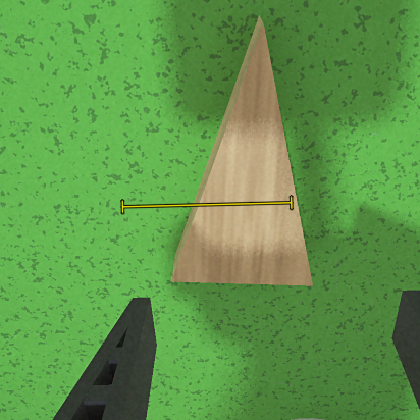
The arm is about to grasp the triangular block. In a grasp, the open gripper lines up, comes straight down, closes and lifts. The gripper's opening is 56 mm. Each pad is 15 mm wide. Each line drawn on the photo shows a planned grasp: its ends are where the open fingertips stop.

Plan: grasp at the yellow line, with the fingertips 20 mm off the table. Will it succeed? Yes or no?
No
